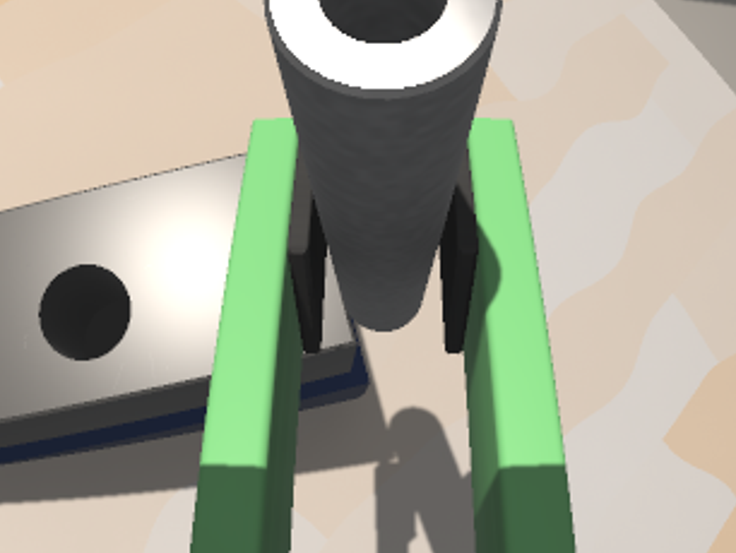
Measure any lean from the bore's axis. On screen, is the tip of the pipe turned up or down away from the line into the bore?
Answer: up
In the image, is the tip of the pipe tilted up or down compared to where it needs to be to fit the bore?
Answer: up
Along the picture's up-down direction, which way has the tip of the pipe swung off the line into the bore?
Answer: Upward
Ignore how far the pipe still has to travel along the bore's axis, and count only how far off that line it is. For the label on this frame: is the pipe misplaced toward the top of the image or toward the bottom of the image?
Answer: Top
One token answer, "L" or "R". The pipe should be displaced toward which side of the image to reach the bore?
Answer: L
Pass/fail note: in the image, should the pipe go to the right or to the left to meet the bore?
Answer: To the left
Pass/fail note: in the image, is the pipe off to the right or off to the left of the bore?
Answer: Off to the right
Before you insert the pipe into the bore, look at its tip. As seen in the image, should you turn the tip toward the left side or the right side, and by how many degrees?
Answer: The left side, 4.3 degrees
